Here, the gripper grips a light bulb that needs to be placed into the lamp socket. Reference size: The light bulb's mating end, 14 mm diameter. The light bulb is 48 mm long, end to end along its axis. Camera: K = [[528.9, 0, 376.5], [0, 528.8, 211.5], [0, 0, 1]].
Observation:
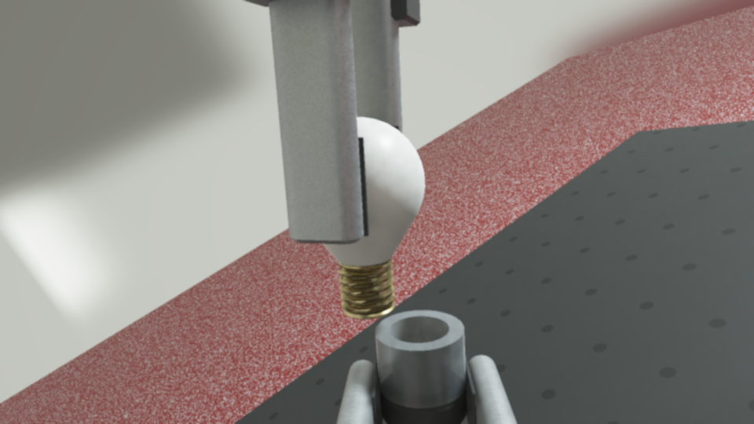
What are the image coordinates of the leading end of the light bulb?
(368, 308)
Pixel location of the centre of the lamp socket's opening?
(419, 328)
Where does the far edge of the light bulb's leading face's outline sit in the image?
(369, 298)
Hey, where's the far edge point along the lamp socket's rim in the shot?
(417, 316)
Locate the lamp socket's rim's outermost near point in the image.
(421, 343)
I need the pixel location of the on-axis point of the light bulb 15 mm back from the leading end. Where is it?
(364, 252)
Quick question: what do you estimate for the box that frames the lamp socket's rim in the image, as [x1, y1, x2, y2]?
[389, 316, 449, 343]
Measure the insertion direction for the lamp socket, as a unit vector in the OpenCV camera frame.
[0.07, 0.97, 0.23]
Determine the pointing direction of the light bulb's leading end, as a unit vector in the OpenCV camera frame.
[0.07, 0.97, 0.23]
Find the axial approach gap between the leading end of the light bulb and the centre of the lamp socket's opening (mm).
4.7 mm
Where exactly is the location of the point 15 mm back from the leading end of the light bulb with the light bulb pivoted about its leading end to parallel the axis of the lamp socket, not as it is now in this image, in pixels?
(364, 252)
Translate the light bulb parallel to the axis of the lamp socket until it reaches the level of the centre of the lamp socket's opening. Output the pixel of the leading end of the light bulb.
(370, 325)
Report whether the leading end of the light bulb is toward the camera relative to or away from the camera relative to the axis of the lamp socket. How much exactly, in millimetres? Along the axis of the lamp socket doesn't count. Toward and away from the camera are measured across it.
away, 3.7 mm
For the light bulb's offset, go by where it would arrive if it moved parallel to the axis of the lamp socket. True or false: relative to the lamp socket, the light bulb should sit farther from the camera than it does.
False
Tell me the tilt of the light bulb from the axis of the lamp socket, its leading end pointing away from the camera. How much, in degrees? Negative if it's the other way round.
0
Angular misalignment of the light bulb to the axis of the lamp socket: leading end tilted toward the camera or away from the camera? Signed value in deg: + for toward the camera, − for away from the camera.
0
